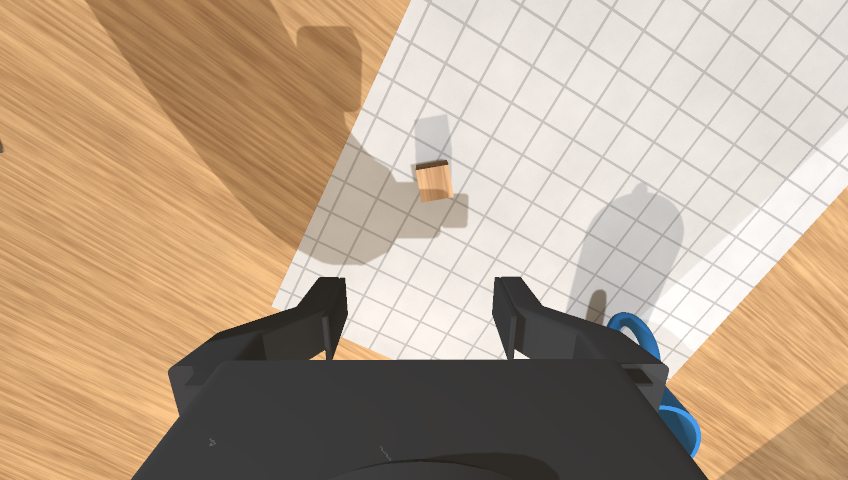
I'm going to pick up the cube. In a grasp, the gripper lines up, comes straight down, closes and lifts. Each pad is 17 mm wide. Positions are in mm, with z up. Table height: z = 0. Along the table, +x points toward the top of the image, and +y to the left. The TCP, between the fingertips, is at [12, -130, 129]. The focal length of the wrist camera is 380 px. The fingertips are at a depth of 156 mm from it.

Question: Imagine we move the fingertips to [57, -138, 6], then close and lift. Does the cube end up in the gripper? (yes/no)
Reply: no
